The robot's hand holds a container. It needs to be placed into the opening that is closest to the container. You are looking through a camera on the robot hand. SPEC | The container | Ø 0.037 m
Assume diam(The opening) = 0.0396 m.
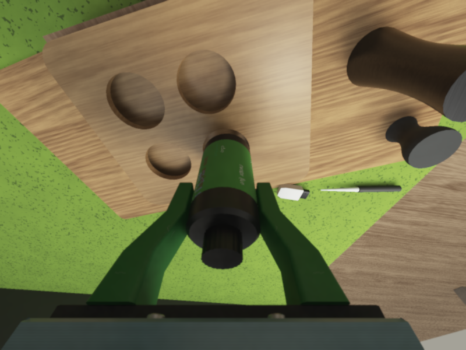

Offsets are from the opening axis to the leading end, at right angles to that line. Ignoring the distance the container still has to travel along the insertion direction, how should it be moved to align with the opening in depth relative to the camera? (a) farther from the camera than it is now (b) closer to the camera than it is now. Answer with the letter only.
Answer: a
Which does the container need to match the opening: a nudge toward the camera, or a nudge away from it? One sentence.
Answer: It needs a nudge away from the camera.
